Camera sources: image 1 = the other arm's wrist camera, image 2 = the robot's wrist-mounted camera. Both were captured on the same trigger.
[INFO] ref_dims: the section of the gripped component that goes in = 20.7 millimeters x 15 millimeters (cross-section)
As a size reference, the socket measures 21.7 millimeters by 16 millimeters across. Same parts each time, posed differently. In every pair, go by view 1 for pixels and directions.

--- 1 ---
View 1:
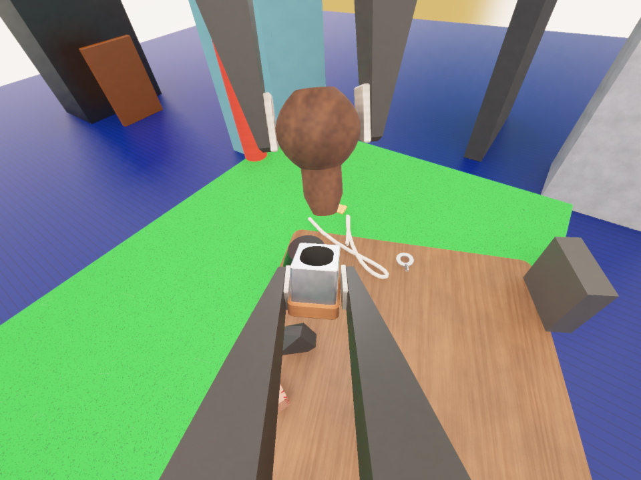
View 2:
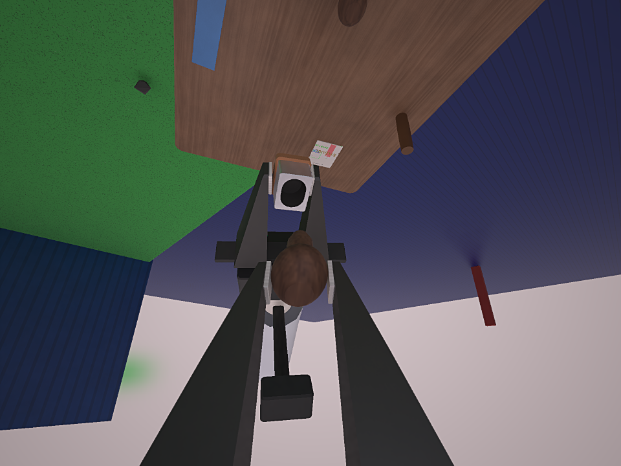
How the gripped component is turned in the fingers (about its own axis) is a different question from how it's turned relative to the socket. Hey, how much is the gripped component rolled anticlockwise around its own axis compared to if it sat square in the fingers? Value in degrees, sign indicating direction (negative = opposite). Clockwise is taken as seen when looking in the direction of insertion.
-7.5

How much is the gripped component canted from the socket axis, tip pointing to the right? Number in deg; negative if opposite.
6.5

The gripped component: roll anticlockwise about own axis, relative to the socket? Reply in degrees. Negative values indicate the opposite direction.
4.1

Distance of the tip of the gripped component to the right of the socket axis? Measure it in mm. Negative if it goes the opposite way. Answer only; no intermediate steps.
2.9

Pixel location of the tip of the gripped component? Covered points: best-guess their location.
(324, 210)

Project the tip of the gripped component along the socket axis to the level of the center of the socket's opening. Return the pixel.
(322, 270)

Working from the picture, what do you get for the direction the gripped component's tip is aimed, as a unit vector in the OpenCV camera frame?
[0.09, 0.92, 0.39]

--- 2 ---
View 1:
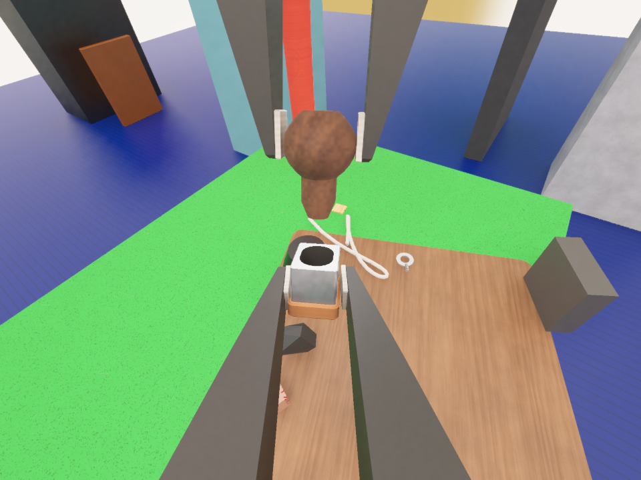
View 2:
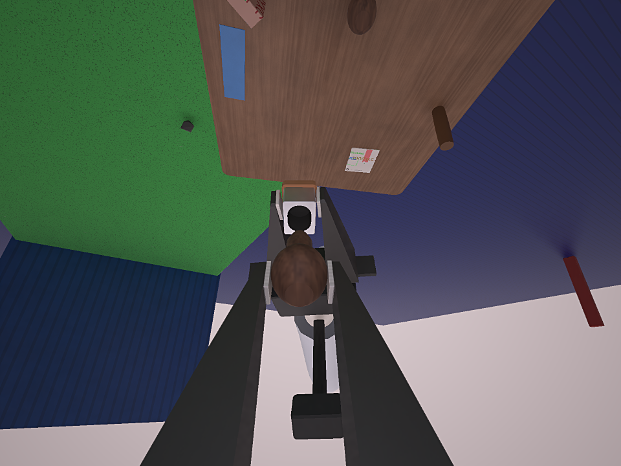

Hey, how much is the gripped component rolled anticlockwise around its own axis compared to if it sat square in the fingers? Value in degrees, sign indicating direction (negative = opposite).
0.0

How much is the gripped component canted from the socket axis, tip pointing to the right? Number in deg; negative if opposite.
0.2

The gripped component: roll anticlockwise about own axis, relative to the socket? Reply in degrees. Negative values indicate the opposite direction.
0.0

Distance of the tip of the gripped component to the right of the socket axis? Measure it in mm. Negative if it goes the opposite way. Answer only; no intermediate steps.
0.2

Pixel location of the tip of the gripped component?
(318, 214)

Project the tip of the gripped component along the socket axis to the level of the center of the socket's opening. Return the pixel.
(317, 255)

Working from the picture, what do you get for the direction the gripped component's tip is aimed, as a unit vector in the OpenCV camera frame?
[-0.02, 0.91, 0.40]

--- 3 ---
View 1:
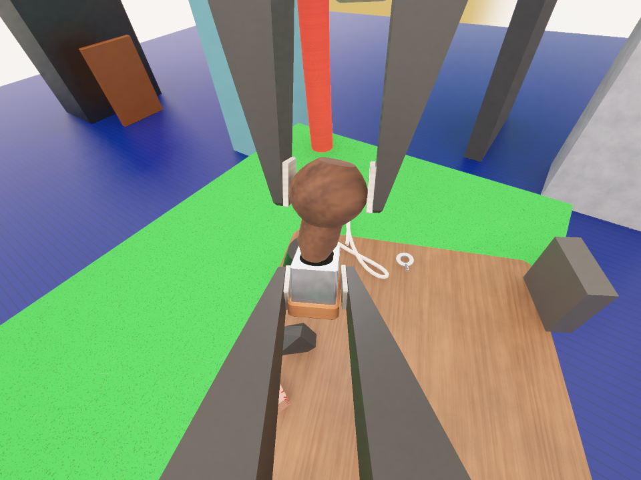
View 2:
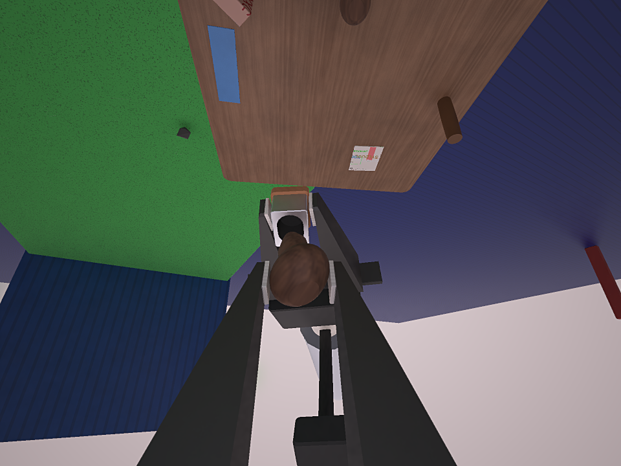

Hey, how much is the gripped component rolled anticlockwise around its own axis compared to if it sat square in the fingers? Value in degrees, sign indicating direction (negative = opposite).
-27.4

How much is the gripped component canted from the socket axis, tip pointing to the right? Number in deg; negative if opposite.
-11.0

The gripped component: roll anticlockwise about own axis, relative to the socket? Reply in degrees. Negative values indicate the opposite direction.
-30.8

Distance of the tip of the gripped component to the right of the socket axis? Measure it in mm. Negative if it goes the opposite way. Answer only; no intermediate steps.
-1.2

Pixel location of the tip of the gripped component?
(314, 256)

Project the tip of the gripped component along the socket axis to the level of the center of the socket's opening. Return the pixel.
(314, 261)

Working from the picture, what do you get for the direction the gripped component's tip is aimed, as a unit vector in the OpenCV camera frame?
[-0.22, 0.90, 0.39]

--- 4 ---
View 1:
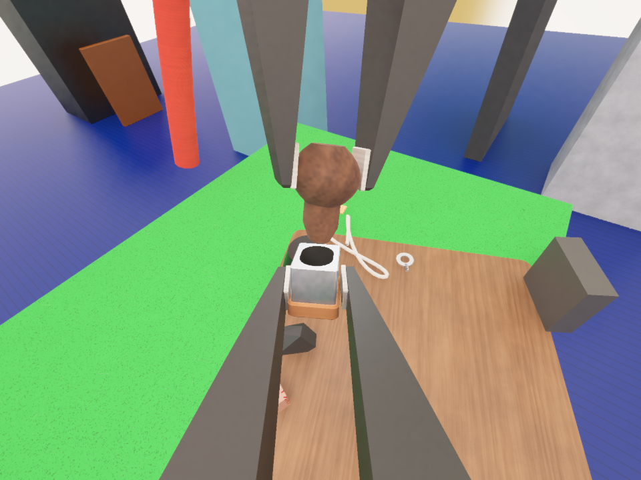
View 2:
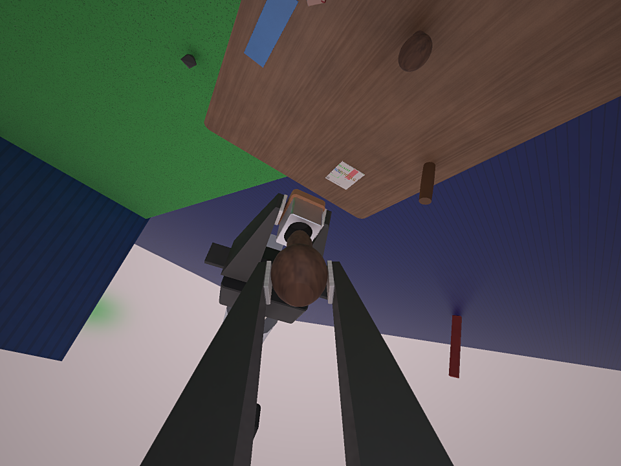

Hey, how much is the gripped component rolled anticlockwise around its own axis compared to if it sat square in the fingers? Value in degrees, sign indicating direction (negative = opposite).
0.0

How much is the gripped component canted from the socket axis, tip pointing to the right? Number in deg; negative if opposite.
-3.9

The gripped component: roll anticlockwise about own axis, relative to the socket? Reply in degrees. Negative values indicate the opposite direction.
24.9

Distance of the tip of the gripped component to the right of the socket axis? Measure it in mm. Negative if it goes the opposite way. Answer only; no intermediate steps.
0.5

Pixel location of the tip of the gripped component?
(318, 238)

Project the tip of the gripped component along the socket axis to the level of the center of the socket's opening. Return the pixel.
(318, 251)

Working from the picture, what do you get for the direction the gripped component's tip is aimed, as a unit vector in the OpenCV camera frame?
[-0.10, 0.94, 0.34]

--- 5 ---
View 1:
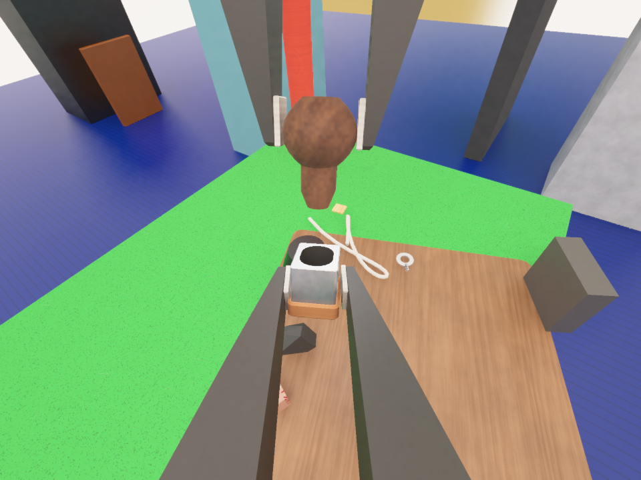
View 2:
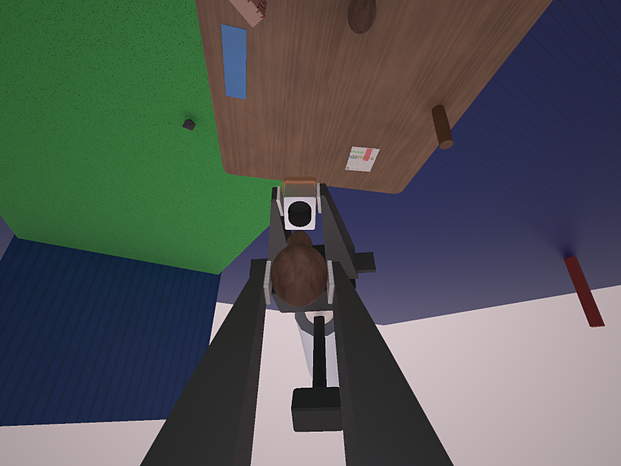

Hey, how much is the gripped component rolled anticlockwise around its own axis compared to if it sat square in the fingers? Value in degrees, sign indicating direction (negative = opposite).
0.0

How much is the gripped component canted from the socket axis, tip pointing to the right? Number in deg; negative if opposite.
0.0

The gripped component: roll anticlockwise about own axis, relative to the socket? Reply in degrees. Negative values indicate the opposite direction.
0.0

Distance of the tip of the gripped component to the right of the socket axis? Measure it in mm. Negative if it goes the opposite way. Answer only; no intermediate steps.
0.0

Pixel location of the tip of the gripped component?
(318, 204)

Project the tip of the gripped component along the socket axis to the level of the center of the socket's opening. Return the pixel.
(317, 255)

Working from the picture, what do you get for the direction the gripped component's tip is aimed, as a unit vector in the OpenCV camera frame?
[-0.03, 0.91, 0.40]
